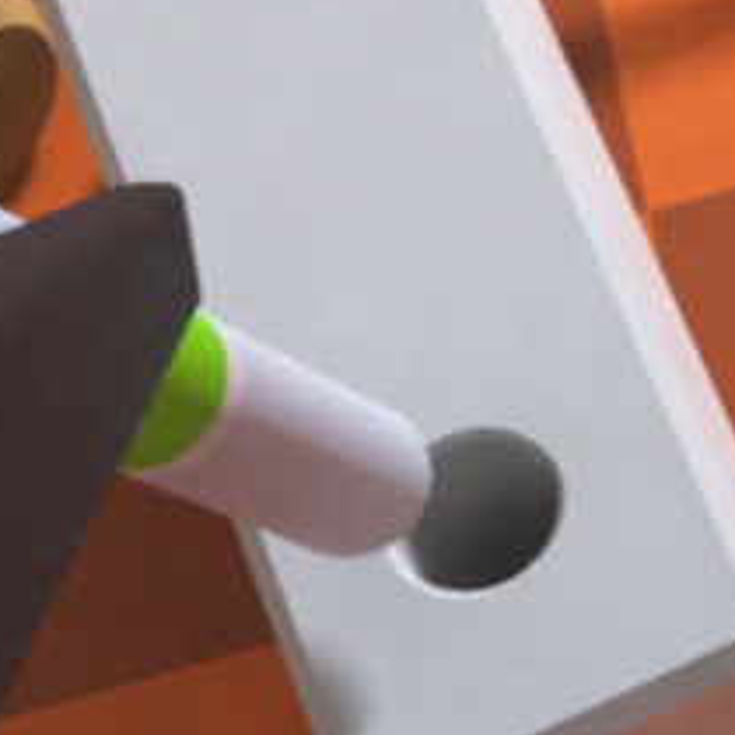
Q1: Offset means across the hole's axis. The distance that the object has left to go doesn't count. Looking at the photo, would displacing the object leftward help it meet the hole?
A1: No
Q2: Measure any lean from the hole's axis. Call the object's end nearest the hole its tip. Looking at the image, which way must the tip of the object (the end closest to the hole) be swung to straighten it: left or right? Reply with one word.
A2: left
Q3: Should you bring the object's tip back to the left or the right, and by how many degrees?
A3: The left, 9°
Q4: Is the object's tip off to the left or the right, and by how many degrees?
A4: The right, 9°
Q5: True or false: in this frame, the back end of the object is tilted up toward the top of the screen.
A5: False
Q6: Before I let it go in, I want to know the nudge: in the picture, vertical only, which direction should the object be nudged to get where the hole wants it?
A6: Up
